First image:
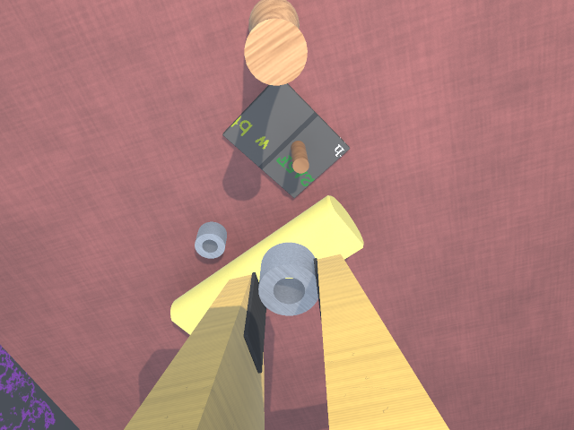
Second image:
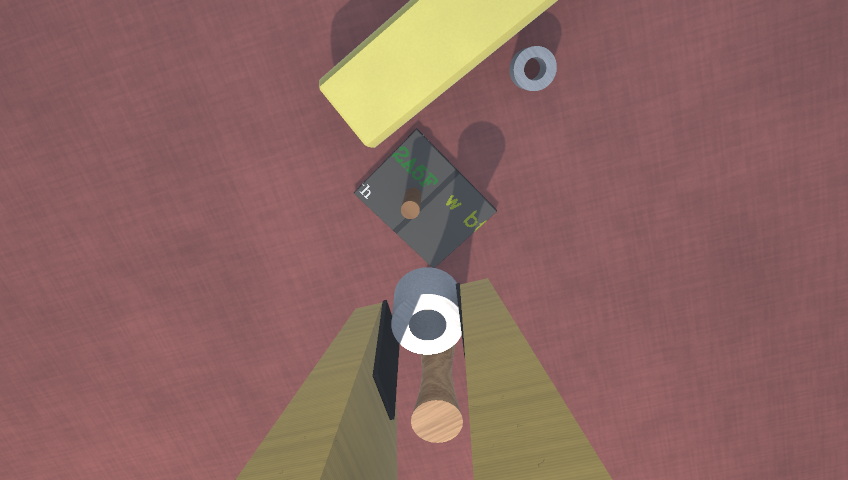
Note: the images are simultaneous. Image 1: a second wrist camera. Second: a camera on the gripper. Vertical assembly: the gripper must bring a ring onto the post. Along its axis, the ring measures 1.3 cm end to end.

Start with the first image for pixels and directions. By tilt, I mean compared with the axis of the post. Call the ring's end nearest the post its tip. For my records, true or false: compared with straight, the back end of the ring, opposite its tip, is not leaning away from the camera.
True

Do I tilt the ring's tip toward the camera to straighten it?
Yes.

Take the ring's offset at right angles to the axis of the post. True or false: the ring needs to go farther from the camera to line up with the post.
True

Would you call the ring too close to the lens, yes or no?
Yes

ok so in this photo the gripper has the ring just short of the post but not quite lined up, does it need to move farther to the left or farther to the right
farther to the right

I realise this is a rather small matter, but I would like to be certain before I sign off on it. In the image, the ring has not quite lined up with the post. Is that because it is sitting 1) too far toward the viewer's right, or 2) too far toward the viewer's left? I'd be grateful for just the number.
2
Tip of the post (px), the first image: (300, 165)
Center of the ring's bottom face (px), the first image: (288, 266)
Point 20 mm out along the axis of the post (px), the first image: (303, 183)
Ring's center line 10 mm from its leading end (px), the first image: (289, 284)
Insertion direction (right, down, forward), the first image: [-0.03, -0.51, 0.86]
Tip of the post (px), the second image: (410, 210)
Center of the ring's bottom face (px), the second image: (427, 295)
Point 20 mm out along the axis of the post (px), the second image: (407, 224)
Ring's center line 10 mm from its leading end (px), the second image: (427, 317)
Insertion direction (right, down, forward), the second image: [0.03, -0.33, 0.94]
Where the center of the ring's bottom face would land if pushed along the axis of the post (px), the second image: (431, 211)
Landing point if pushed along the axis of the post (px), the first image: (282, 165)

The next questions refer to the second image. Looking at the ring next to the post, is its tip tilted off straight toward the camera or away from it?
Its tip is tilted off toward the camera.

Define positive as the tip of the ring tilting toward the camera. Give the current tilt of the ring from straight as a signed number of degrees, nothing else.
5
